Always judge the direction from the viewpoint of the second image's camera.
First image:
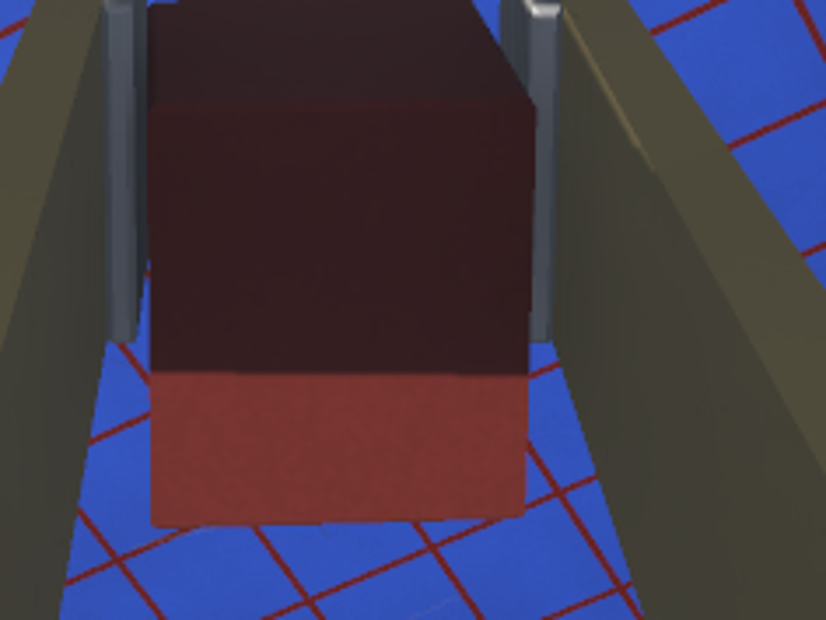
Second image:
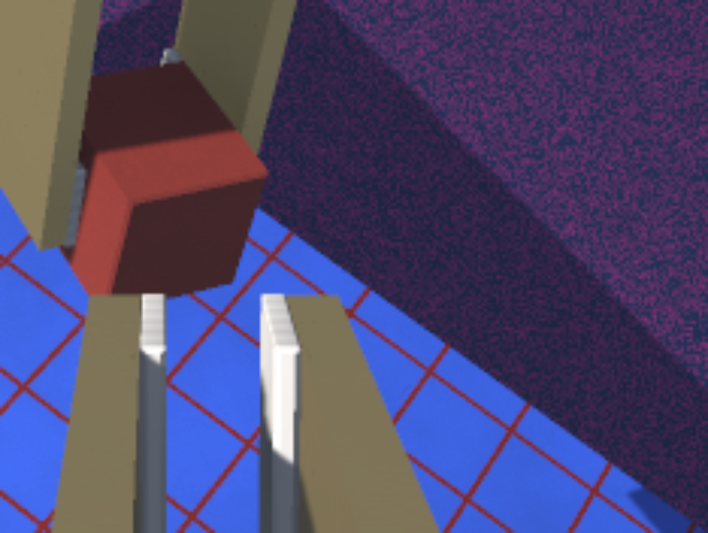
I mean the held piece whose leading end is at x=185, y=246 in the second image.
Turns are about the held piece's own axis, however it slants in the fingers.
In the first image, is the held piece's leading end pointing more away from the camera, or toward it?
Away
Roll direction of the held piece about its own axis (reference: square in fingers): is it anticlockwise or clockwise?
Clockwise
